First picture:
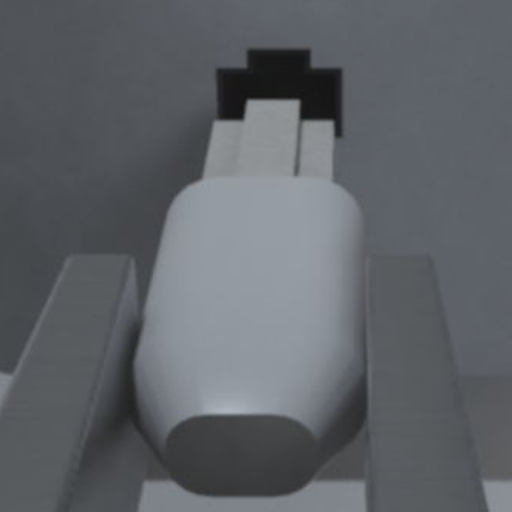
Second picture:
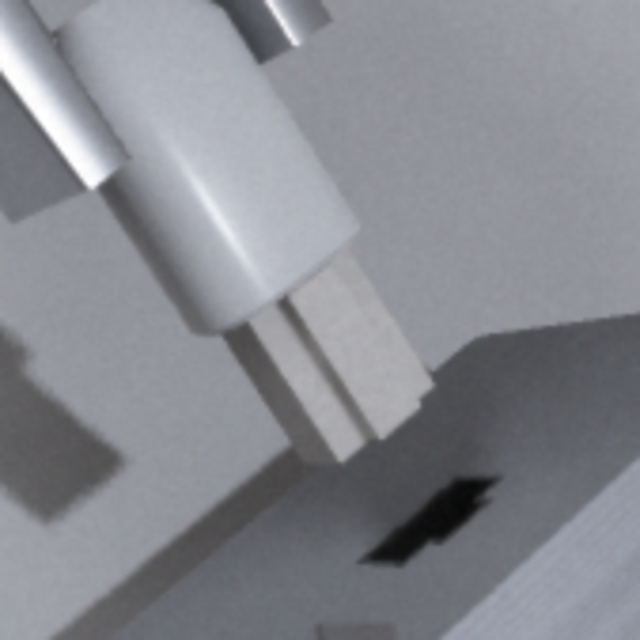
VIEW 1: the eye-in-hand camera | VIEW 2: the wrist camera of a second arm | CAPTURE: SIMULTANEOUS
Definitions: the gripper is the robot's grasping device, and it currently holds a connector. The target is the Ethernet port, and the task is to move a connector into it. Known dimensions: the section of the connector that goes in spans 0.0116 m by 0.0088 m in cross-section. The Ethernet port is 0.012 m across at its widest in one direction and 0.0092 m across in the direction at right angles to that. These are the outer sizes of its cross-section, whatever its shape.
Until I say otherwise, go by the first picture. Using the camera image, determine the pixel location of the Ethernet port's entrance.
(279, 103)
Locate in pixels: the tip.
(274, 149)
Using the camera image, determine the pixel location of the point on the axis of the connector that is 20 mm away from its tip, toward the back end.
(262, 263)
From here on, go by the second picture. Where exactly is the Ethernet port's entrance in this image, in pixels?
(430, 519)
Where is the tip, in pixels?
(370, 426)
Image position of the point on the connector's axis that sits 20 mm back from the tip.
(248, 236)
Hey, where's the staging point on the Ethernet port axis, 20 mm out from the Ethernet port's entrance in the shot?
(310, 333)
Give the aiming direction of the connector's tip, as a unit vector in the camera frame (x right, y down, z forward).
[0.54, 0.83, 0.15]
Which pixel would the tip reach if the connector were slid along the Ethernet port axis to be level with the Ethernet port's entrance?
(430, 519)
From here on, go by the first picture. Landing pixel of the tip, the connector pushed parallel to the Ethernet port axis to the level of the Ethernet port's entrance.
(279, 103)
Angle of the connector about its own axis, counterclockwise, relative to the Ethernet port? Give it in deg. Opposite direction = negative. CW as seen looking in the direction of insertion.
0.0
